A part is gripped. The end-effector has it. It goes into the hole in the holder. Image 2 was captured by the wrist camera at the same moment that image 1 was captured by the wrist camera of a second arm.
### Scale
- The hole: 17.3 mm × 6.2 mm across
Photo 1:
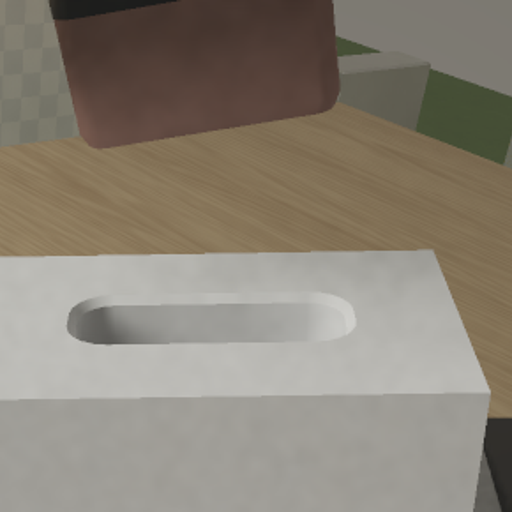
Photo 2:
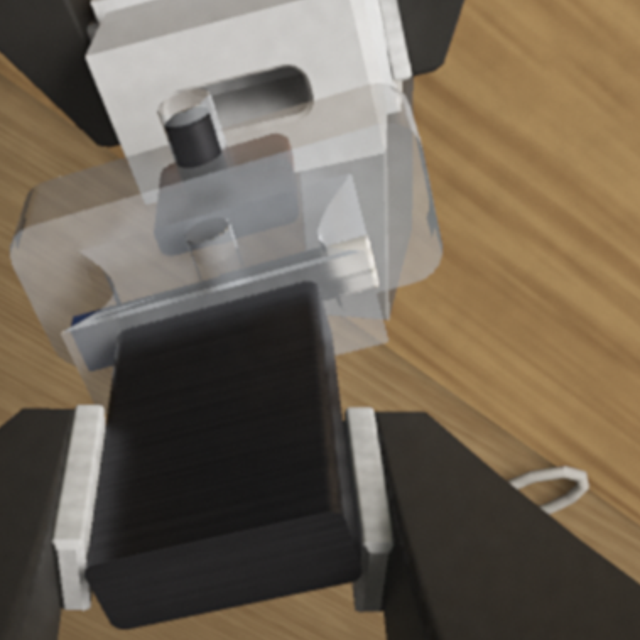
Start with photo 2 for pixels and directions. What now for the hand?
Tilt the part's back end 5° left and 7° away from the camera, pivoting on its tip. Then slide it straight in.
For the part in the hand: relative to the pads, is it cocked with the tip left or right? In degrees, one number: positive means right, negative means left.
0
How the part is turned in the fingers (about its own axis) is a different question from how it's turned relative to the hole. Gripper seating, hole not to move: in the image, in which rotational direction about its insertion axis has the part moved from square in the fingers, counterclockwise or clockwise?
Counterclockwise
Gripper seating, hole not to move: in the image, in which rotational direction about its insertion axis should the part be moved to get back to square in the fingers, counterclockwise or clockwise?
Clockwise
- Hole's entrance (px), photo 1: [210, 317]
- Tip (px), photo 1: [210, 119]
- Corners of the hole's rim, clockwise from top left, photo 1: [80, 298], [341, 294], [351, 337], [71, 341]
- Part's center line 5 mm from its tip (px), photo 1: [196, 30]
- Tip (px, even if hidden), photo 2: [226, 164]
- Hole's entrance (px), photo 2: [237, 105]
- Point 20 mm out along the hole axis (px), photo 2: [216, 195]
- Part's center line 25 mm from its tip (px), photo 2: [225, 276]
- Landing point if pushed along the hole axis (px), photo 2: [238, 111]
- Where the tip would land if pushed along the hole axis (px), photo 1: [212, 312]
